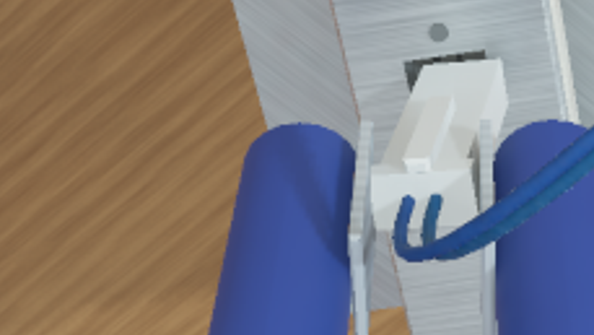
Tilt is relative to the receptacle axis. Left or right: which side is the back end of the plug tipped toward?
Left
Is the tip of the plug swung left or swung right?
It's swung right.
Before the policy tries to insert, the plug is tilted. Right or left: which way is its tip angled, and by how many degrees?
Right, 9 degrees
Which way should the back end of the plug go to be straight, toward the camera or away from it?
Away from the camera, by 4°.
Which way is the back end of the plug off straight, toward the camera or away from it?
Toward the camera, by 4°.
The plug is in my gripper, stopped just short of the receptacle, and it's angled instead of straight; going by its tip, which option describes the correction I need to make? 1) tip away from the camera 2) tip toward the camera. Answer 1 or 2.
2
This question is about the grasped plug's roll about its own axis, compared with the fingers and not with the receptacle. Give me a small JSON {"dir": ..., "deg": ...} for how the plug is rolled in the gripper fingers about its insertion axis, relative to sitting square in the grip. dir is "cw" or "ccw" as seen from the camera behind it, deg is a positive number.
{"dir": "ccw", "deg": 8}
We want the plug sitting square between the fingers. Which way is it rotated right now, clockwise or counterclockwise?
Right now it's rotated counterclockwise, by 8°.
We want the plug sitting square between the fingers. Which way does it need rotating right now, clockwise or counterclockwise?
It needs rotating clockwise, by 8°.
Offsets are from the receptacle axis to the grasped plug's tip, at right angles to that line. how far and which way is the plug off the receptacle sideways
2 mm right
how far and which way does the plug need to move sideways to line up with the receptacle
2 mm left
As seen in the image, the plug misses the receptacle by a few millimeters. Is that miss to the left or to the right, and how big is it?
To the right, 2 mm
